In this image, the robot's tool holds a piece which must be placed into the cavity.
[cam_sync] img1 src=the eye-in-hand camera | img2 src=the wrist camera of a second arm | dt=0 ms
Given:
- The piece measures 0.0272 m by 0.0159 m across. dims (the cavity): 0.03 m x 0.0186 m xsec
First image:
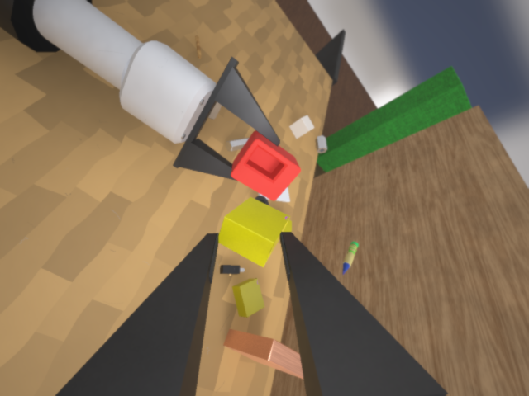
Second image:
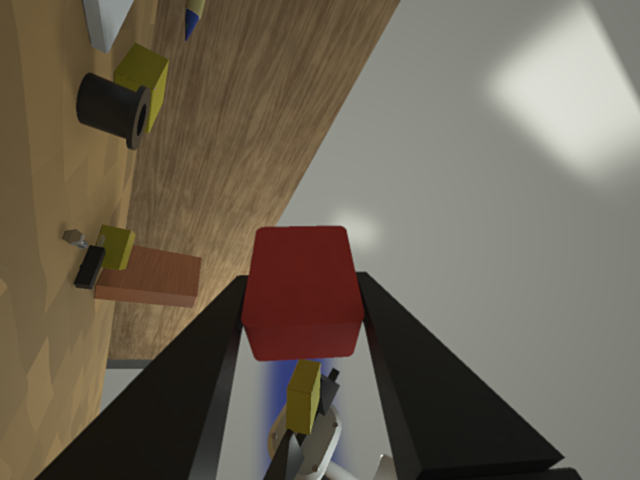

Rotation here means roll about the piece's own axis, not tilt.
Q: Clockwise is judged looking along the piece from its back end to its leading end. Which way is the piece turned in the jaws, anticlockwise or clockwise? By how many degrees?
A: clockwise, 20.0°

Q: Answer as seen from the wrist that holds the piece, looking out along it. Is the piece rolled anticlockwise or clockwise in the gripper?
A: clockwise

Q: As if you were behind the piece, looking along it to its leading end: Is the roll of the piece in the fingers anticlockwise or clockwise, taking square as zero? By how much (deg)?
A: clockwise, 20.0°

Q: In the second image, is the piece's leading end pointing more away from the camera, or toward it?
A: toward
